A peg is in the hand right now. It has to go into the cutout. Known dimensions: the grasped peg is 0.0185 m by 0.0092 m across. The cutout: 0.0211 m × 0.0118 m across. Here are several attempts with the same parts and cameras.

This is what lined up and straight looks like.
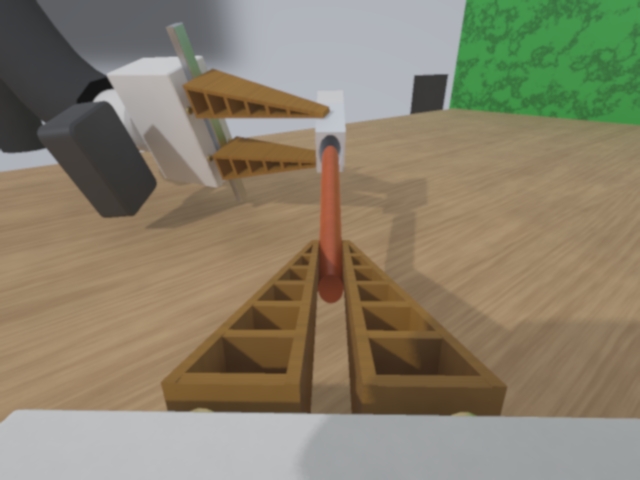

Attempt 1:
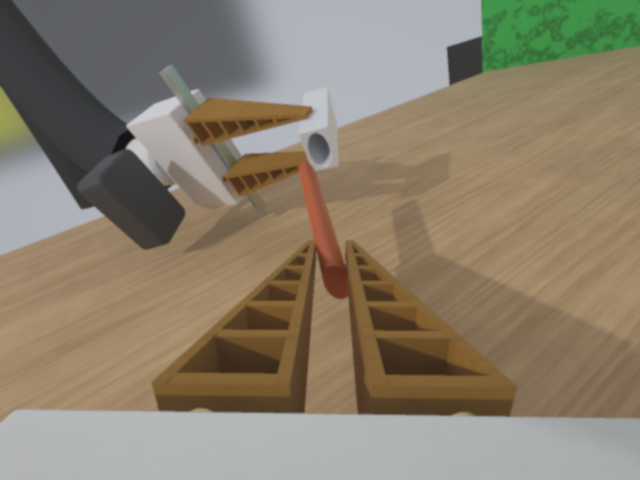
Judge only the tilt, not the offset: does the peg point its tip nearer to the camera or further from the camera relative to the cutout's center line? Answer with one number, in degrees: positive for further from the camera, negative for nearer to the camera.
9

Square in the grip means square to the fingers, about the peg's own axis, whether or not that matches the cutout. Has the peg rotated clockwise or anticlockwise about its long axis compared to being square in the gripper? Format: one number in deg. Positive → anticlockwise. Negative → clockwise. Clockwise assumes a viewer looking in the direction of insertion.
17

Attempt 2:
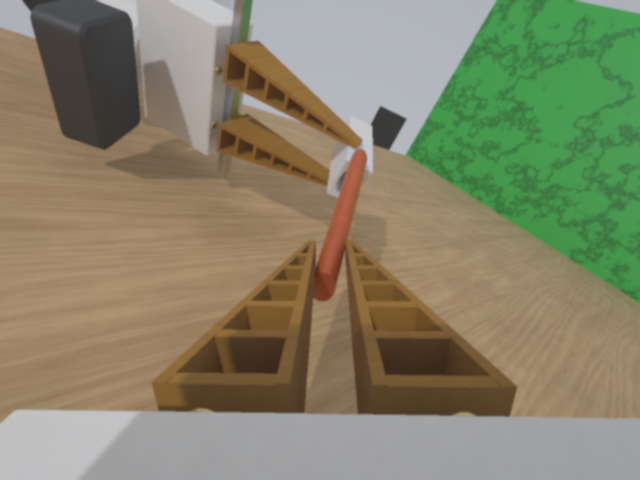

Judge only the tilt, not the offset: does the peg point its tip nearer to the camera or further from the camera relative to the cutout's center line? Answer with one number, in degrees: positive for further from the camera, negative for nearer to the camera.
0

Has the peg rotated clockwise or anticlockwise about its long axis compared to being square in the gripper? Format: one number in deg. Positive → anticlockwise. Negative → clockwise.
-10

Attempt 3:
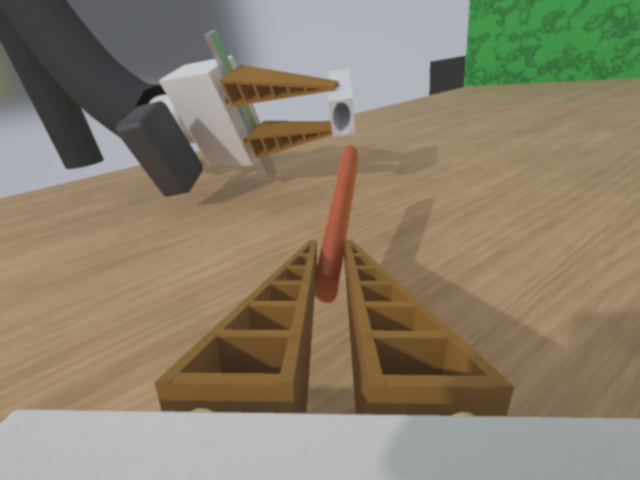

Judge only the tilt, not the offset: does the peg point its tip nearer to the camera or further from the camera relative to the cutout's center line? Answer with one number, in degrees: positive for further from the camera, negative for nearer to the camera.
0

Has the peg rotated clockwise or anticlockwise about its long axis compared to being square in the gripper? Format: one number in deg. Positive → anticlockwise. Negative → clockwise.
0

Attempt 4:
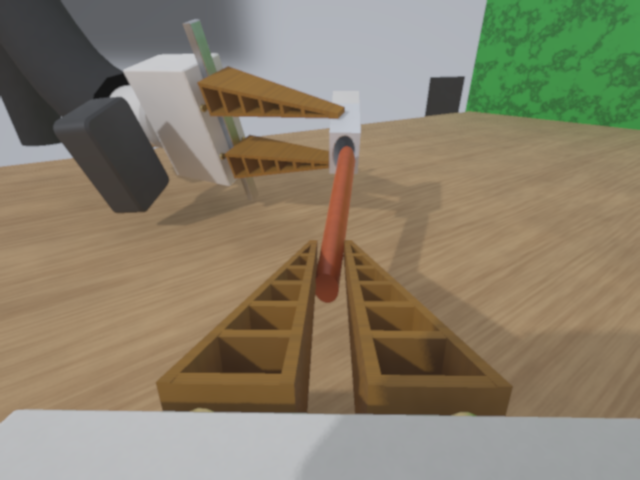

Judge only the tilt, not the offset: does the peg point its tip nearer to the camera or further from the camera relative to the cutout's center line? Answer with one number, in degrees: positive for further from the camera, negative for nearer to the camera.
0

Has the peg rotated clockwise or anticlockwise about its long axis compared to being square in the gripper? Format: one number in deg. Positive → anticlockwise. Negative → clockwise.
0

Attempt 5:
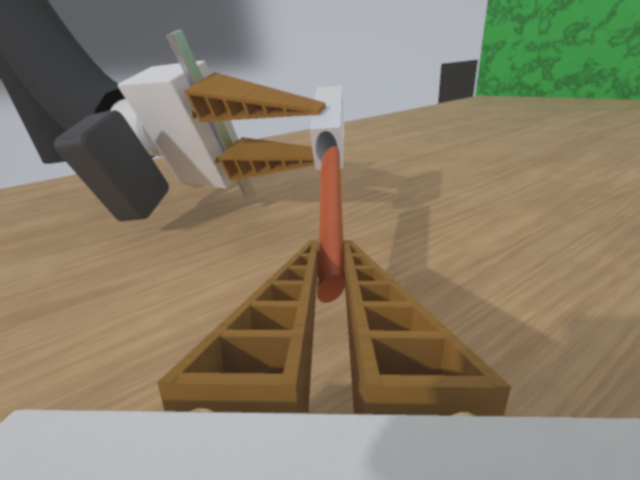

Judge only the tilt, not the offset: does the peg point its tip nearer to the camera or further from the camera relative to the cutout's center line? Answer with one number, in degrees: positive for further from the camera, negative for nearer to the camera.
1

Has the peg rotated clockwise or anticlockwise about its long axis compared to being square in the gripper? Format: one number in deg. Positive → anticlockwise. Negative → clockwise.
-16

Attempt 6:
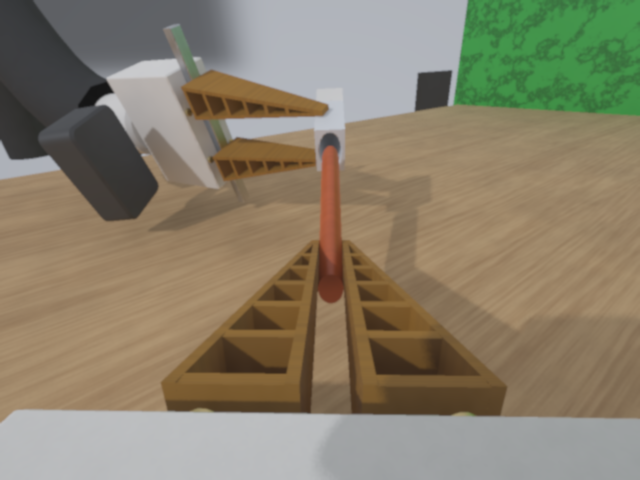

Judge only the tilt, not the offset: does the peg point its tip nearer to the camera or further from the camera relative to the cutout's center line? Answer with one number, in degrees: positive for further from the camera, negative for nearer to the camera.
0

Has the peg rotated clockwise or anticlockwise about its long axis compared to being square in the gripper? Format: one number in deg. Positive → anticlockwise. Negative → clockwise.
0

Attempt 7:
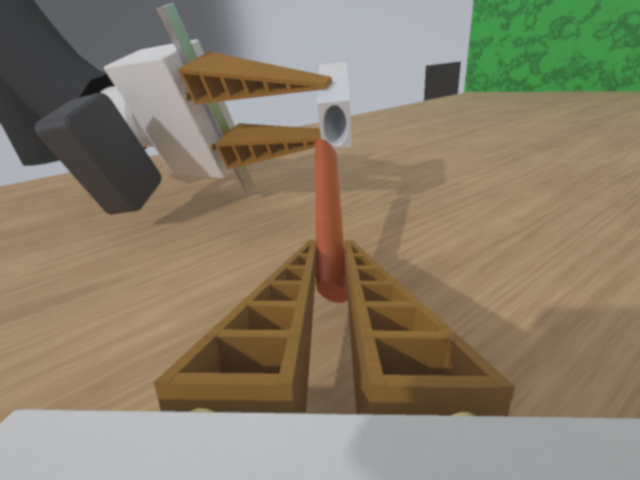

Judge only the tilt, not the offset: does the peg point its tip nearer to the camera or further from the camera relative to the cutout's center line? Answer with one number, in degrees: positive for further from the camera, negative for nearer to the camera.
-5

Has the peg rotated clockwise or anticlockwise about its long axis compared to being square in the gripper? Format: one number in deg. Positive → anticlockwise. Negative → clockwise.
26
